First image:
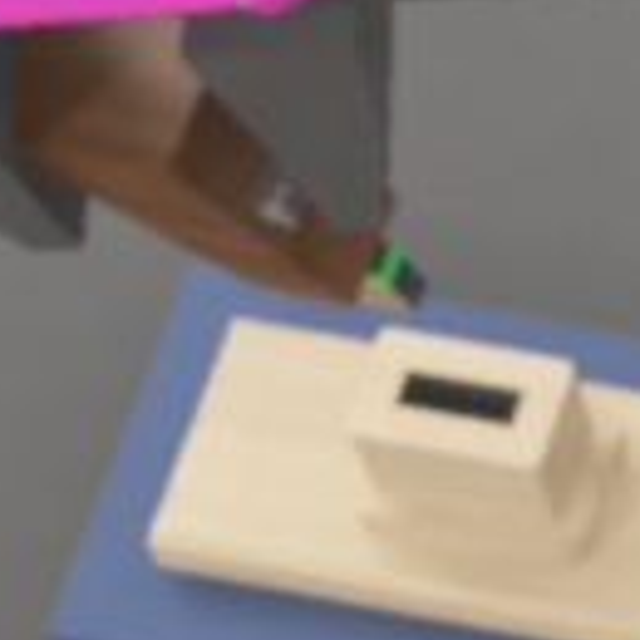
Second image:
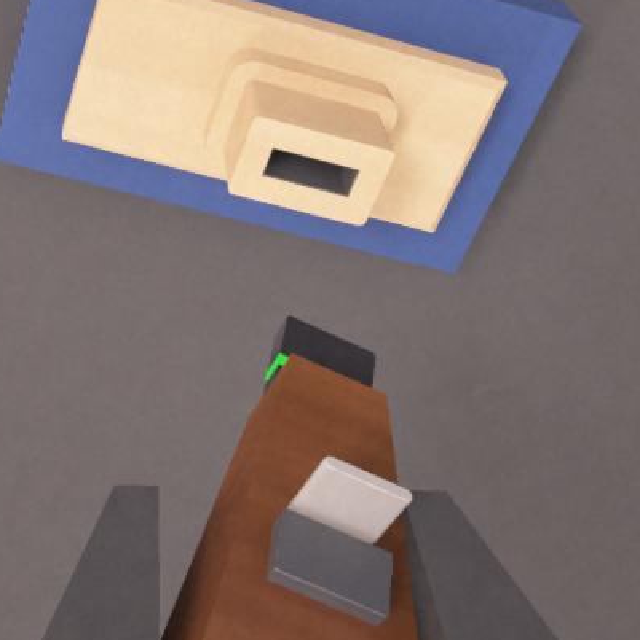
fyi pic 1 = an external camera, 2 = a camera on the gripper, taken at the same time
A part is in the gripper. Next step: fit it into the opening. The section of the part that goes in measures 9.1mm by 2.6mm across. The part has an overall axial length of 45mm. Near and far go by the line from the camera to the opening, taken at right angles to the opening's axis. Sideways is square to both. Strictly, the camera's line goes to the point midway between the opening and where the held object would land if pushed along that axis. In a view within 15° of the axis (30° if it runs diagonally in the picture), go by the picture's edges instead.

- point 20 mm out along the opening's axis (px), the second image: [336, 270]
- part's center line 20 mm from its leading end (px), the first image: [259, 183]
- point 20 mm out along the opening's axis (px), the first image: [408, 272]
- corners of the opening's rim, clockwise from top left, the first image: [407, 369], [523, 391], [511, 426], [394, 404]
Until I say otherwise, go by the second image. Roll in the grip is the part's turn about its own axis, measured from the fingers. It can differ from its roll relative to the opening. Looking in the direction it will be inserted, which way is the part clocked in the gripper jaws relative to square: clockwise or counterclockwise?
Clockwise
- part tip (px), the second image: [325, 343]
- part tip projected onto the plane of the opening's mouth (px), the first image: [439, 449]
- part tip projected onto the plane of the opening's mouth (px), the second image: [295, 208]
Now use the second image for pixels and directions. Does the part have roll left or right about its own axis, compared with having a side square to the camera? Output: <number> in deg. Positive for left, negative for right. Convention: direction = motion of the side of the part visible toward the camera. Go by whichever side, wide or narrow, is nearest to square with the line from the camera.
-20
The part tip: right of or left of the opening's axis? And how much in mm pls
left, 2.5 mm
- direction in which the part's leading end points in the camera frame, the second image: [0.22, -0.65, 0.73]
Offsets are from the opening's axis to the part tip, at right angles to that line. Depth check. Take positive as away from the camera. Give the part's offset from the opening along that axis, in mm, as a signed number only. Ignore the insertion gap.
+3.8
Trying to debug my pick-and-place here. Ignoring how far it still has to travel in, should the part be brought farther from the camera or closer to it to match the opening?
Closer
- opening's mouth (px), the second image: [310, 172]
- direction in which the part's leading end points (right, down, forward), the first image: [0.24, 0.45, 0.86]
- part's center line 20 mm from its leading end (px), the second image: [301, 498]
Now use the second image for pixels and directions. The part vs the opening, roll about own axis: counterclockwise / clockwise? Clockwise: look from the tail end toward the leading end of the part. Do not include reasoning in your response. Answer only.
clockwise
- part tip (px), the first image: [373, 288]
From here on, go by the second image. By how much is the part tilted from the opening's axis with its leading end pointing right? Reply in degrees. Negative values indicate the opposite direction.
+13
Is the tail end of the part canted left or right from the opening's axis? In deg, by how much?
left, 13°
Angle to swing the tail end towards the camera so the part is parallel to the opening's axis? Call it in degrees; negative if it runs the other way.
+2
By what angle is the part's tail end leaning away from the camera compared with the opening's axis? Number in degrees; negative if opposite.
+2
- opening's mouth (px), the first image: [459, 398]
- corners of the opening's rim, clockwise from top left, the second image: [273, 149], [358, 170], [347, 195], [263, 174]
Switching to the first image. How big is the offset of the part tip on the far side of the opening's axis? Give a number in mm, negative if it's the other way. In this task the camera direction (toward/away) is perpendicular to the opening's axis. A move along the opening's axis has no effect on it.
-3.6
